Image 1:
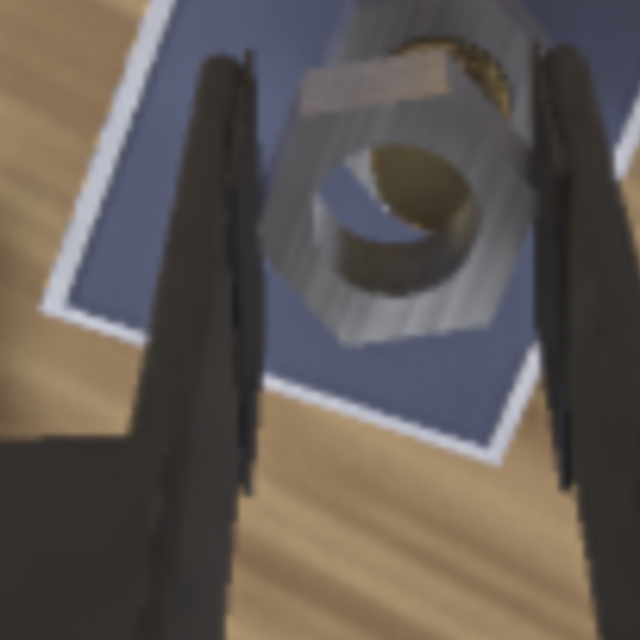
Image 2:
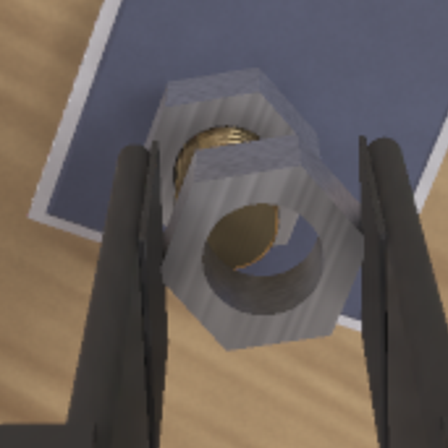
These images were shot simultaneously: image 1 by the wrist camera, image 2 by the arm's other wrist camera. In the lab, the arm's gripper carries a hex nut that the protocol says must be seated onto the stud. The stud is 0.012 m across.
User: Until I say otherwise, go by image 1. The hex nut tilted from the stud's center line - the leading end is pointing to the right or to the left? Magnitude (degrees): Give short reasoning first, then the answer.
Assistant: Leading end at (394, 170)
10 mm back along its center line: (395, 220)
If it were straight, that would be at (395, 220)
The difference has a component of 0.0 px to the left
At about 13.3 px/mm, that's 0.0 / 13.3 = 0.0 mm
Its rear end leans asin(0.0 / 10) = 0° that way
Answer: 0°

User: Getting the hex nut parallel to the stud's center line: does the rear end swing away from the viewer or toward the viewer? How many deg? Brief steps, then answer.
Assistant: If it were straight, the hex nut would be seen about 22° from end-on
It's seen about 22° from end-on
Its rear end leans 22 - 22 = 0°
Answer: 0°

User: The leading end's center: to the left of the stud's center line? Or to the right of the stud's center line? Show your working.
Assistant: Leading end at (394, 170), stud at (443, 169)
Gap along the axis ≈ 0.1 mm
Pushed straight on, it lands at (394, 169)
Its miss has a component of 49.6 px to the left
Scale that way ≈ 12.63 px/mm
Offset = 49.6 / 12.63 = 3.9 mm
Answer: Left
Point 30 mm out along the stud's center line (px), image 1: (458, 337)
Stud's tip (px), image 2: (225, 222)
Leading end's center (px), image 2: (261, 222)
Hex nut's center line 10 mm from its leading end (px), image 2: (263, 259)
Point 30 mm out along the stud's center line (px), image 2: (223, 344)
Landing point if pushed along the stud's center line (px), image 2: (261, 222)
